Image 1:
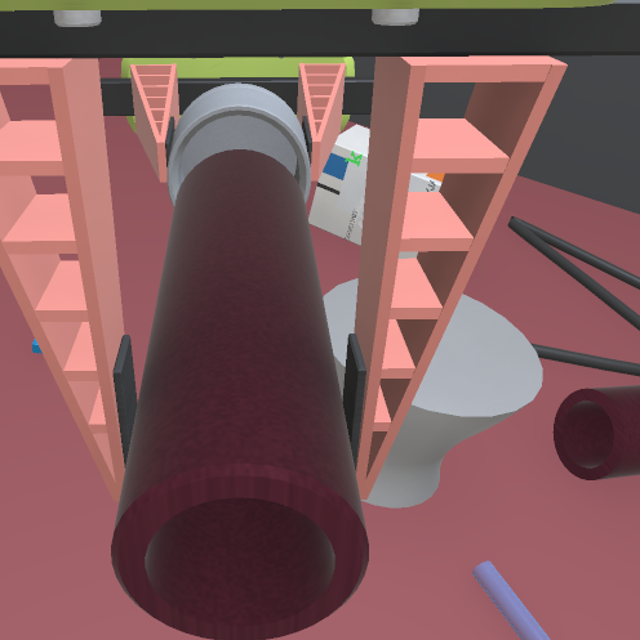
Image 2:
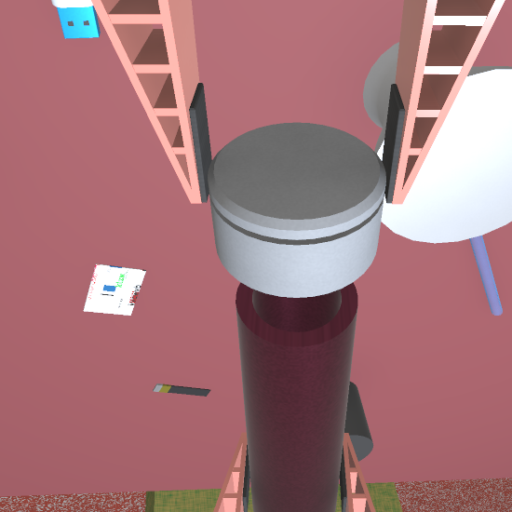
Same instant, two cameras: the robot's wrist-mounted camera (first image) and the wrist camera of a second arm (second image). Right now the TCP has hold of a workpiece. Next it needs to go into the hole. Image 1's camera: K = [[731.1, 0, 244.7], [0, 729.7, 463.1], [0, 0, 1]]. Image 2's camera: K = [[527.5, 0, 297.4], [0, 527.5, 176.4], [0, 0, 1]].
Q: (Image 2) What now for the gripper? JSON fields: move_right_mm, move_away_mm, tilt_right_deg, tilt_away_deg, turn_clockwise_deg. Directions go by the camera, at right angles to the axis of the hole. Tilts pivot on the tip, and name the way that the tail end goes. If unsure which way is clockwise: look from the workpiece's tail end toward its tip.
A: {"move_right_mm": -0.2, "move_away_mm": -0.4, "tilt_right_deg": 0, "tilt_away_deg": 2, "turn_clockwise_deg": 0}

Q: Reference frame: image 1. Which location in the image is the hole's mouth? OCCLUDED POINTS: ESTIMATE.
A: (239, 182)

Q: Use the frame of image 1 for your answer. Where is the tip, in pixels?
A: (240, 217)

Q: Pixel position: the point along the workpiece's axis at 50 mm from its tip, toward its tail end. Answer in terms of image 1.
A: (240, 300)

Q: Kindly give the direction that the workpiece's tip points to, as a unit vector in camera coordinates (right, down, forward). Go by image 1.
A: [-0.01, -0.64, 0.77]

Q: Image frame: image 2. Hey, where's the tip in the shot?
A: (296, 296)

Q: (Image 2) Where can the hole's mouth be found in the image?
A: (296, 235)

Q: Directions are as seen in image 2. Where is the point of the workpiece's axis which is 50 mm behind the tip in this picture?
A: (295, 392)

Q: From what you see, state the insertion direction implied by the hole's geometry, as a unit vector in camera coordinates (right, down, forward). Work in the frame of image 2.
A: [0.00, -0.80, -0.60]

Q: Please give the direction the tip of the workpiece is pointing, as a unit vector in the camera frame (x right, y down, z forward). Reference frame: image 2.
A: [0.01, -0.82, -0.57]

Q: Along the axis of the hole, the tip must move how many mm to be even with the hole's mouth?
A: 25.5 mm

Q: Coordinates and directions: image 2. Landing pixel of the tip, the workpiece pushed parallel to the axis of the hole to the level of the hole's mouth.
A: (297, 234)

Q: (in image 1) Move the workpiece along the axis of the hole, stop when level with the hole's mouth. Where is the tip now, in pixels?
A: (239, 183)

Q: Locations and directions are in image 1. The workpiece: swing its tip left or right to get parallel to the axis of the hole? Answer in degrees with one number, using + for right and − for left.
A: 0
